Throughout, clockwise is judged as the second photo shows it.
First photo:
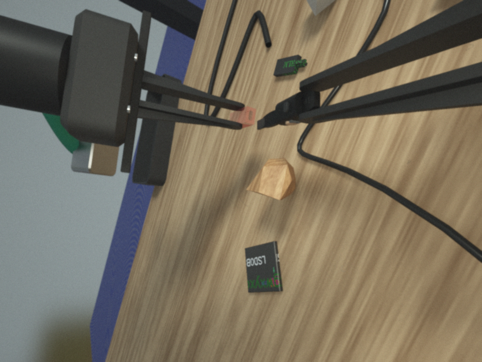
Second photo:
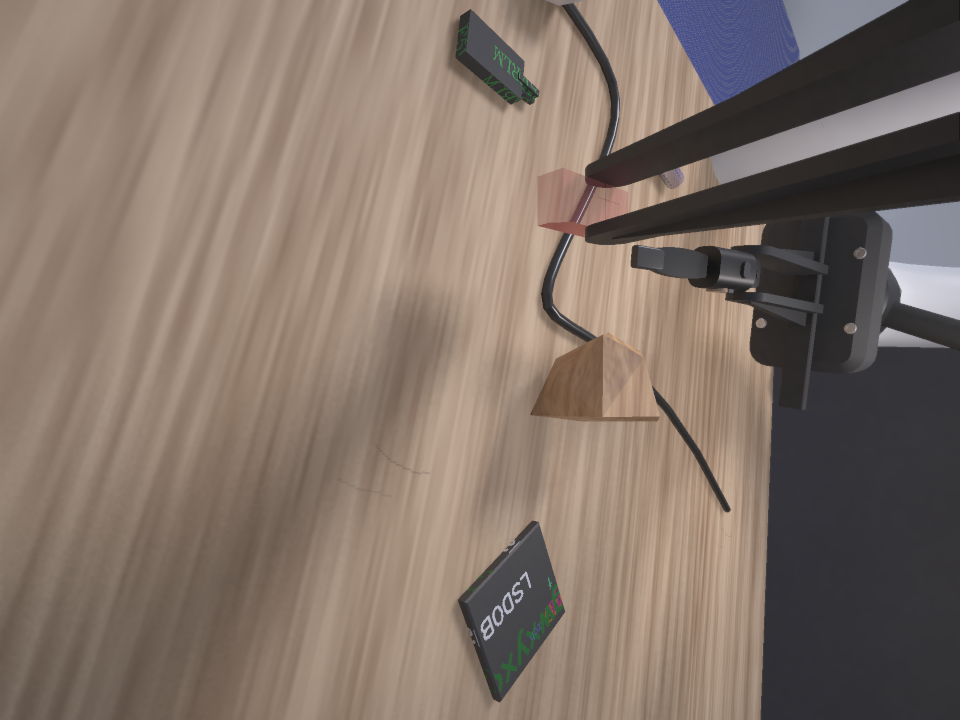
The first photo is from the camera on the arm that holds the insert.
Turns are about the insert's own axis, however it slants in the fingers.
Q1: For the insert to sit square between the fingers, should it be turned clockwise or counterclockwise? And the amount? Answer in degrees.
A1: 0°
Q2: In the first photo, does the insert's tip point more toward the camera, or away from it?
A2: Away
